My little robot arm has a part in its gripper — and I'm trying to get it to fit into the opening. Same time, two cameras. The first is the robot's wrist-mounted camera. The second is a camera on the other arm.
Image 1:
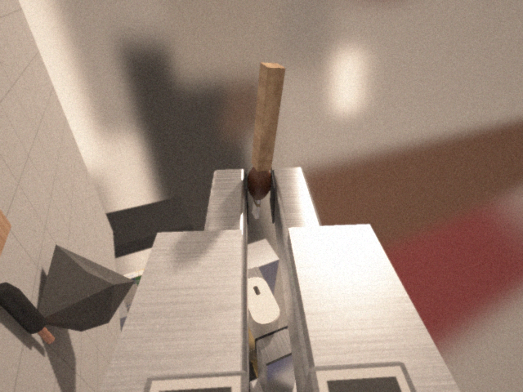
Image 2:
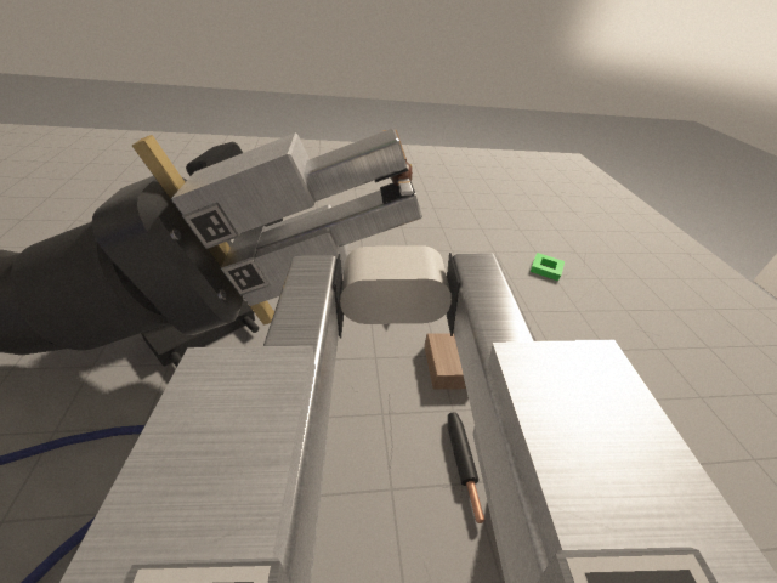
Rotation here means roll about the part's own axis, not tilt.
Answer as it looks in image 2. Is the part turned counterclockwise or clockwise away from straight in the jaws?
Clockwise
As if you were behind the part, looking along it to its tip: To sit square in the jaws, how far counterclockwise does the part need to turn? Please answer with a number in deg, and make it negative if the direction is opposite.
-17
